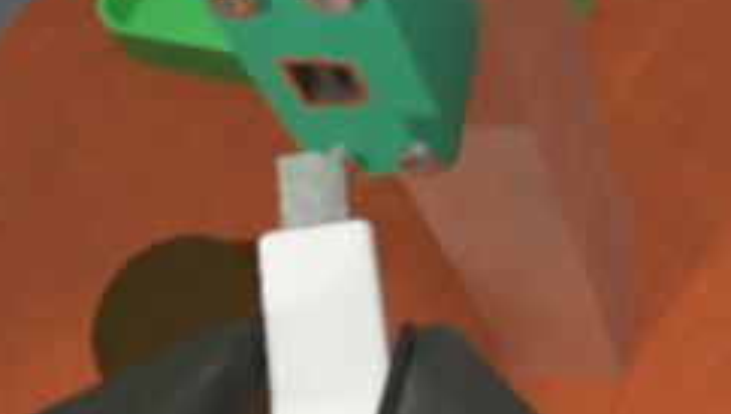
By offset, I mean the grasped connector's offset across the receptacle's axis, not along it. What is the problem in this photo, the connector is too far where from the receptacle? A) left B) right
B
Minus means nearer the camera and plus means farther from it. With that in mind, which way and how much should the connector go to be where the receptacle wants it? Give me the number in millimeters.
+1.8 mm
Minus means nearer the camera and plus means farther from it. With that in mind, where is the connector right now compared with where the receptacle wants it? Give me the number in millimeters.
-1.8 mm
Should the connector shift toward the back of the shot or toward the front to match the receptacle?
Toward the back
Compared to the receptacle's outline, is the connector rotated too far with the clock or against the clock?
with
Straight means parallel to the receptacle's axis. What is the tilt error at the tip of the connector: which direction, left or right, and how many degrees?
Left, 15°
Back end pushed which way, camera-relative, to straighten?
Away from the camera.
